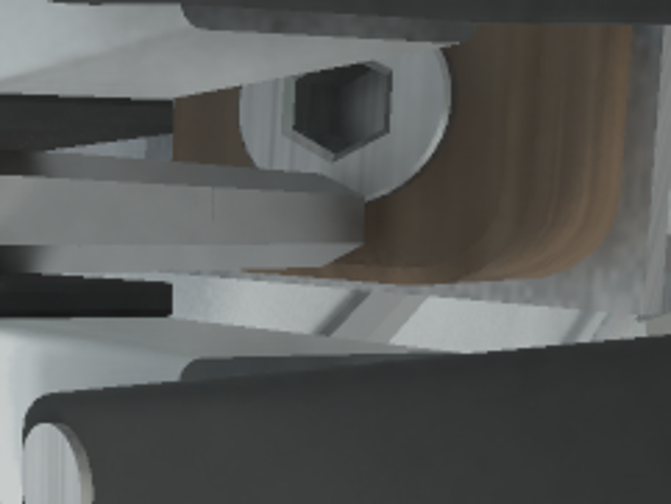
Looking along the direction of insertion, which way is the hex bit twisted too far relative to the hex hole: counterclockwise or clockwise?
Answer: counterclockwise

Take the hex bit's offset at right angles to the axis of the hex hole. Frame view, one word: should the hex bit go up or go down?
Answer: up
